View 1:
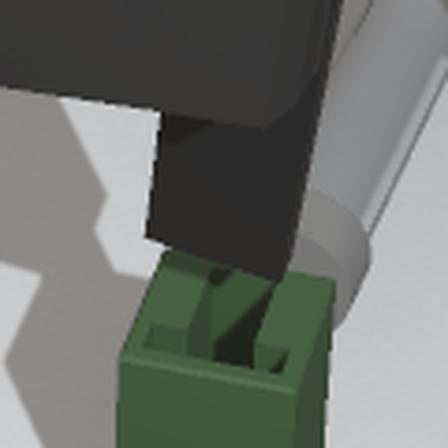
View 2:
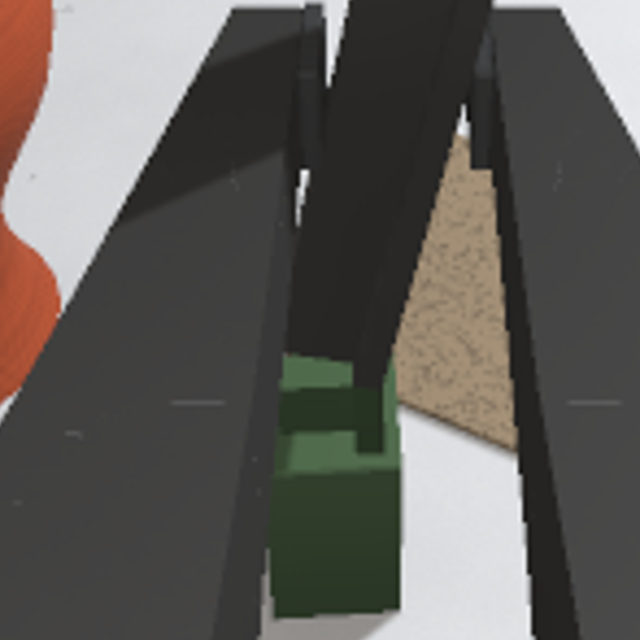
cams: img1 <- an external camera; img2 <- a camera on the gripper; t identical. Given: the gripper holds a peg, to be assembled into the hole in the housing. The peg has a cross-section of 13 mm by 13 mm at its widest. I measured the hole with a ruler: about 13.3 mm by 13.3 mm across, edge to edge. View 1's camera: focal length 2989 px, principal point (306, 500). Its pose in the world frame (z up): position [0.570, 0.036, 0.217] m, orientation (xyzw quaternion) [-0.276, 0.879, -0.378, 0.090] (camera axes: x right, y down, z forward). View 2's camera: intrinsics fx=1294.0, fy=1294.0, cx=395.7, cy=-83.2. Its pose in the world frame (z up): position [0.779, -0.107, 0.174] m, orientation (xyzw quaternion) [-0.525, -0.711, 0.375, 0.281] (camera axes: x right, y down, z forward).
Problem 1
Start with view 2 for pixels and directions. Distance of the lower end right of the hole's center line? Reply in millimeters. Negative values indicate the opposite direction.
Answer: 0
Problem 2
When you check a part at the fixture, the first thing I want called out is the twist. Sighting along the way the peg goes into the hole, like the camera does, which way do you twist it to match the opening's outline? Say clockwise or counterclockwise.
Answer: counterclockwise
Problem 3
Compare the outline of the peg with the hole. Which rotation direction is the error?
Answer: Clockwise
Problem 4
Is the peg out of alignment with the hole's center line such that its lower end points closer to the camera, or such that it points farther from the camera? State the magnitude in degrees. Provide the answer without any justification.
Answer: 7° closer
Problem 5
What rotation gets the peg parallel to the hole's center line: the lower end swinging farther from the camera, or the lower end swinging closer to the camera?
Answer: Farther
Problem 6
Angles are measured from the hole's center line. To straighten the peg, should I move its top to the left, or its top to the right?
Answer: Top to the left
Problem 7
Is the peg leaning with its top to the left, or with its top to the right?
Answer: Top to the right
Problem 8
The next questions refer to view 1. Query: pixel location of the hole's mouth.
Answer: (228, 316)
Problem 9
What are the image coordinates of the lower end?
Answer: (234, 213)
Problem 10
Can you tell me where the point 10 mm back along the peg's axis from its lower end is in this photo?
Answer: (246, 144)
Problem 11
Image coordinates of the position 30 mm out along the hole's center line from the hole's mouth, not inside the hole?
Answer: (240, 54)
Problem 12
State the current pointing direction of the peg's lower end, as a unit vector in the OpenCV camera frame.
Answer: [-0.12, 0.52, 0.84]
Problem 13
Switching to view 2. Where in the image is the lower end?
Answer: (326, 345)
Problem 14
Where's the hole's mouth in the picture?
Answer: (330, 409)
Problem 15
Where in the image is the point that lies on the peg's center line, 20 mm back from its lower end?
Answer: (360, 215)
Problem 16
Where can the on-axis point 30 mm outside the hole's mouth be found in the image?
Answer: (324, 244)
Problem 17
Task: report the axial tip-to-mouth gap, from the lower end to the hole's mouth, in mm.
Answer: 12
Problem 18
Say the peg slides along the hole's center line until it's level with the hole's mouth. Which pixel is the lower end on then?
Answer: (329, 408)
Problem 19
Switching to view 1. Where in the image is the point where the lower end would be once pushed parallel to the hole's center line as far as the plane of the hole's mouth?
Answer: (229, 315)
